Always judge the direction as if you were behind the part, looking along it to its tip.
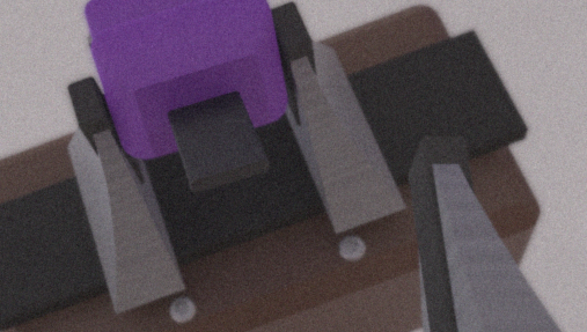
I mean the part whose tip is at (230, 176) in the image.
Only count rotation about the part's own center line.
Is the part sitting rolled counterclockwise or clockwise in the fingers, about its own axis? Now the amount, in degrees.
4.6° counterclockwise
